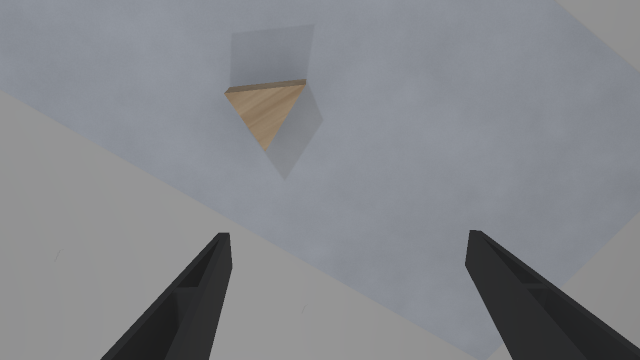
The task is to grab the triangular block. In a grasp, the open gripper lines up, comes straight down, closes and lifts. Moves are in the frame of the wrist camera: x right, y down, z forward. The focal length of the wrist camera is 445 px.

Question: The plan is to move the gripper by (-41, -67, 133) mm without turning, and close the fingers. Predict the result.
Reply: It's held firmly, and lifts cleanly.

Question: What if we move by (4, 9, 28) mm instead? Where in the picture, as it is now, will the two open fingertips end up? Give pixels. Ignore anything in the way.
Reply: (258, 265) and (451, 263)

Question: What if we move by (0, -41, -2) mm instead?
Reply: (229, 99) and (470, 98)
